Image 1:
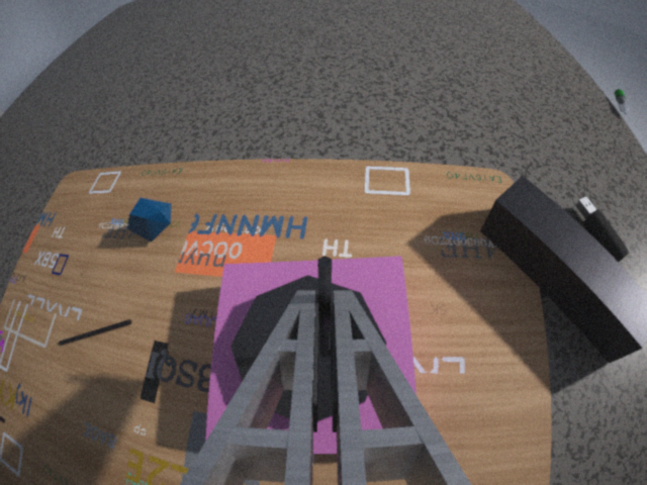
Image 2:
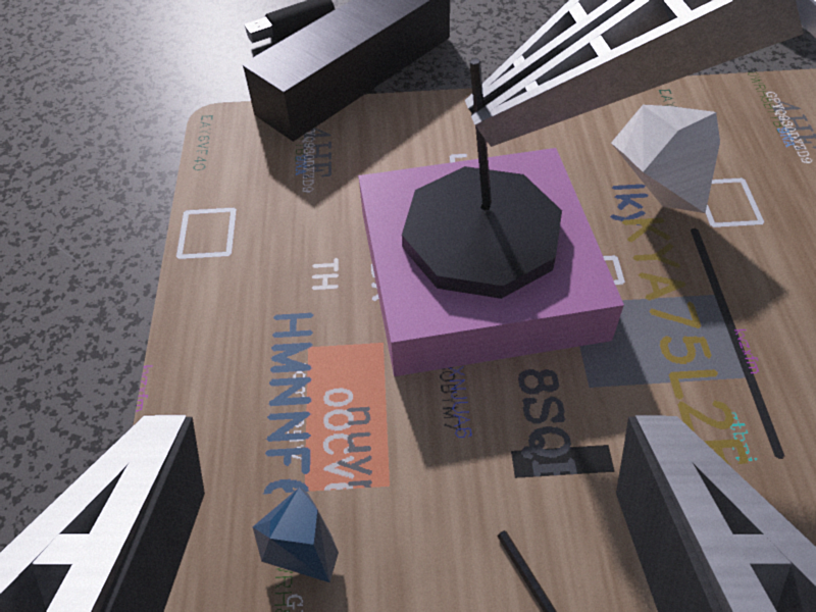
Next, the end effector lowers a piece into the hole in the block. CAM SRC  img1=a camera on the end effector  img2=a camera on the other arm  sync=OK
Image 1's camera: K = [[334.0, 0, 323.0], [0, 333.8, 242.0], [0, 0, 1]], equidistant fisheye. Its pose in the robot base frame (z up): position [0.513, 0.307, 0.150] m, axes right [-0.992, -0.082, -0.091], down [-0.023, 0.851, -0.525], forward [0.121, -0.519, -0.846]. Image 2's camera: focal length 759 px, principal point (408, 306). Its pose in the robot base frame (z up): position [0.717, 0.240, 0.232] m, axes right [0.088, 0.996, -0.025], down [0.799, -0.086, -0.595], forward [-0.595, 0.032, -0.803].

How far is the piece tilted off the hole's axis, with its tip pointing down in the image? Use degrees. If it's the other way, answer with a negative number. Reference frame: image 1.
6
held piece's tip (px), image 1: (324, 352)
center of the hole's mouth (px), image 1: (325, 352)
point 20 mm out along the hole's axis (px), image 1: (320, 338)
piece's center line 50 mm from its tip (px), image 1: (324, 282)
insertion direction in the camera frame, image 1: [0.09, 0.53, 0.85]
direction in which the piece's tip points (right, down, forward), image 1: [0.00, 0.61, 0.79]
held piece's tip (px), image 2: (487, 204)
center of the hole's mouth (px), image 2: (485, 206)
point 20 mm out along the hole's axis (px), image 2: (488, 166)
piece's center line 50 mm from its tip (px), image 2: (477, 85)
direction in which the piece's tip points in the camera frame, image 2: [0.14, 0.65, 0.75]
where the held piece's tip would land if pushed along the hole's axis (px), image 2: (486, 207)
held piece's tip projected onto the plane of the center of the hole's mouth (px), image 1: (324, 354)
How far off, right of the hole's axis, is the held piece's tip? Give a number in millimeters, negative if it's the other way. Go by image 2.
0
